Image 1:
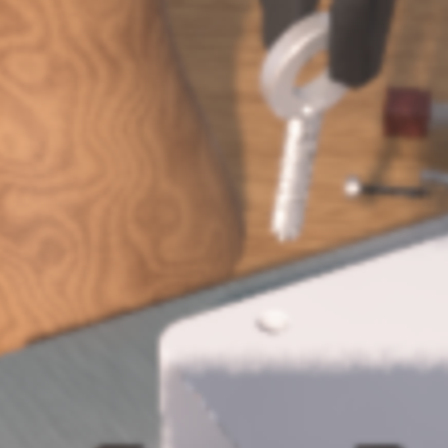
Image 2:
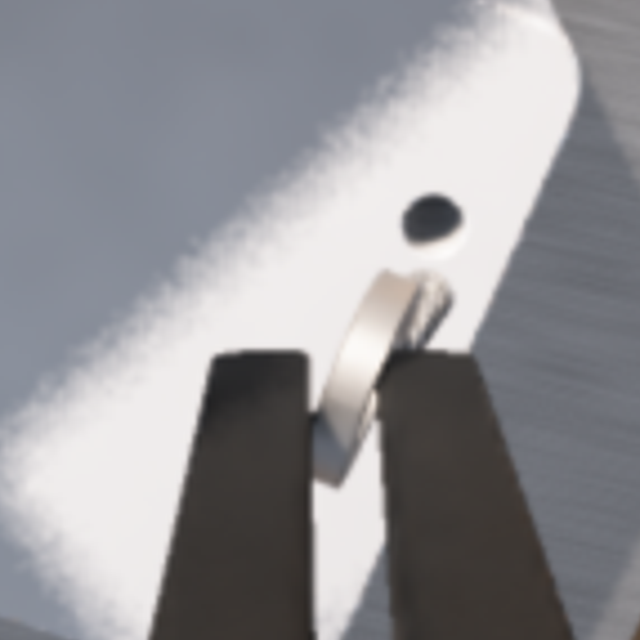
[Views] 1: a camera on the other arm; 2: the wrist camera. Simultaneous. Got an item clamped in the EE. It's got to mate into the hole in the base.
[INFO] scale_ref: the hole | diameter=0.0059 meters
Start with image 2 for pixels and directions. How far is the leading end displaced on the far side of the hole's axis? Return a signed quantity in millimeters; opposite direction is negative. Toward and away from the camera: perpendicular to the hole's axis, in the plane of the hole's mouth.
-0.7

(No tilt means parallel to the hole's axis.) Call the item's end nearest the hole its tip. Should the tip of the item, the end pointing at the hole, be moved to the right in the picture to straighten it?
No

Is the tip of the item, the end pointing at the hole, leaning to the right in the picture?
Yes

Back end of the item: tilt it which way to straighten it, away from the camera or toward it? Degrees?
Away from the camera, 11°

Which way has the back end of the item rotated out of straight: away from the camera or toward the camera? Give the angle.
Toward the camera, 11°
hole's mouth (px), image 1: x=272, y=322
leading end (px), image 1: x=286, y=229
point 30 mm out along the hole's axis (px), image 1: x=283, y=175
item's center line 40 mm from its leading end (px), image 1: x=320, y=27
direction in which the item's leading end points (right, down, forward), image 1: [-0.07, 0.50, 0.86]
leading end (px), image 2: x=425, y=297
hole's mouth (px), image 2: x=433, y=225
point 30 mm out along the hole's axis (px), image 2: x=453, y=340
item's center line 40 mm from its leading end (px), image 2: x=343, y=399
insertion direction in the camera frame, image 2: [0.00, -0.37, 0.93]
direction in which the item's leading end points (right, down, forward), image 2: [0.19, -0.20, 0.96]
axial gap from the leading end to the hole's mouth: 20.8 mm
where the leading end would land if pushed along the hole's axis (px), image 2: x=414, y=221
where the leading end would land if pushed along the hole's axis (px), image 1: x=278, y=327

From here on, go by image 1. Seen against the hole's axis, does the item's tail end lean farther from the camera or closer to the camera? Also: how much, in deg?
closer, 14 deg

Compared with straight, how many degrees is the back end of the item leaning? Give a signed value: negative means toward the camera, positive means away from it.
-14°
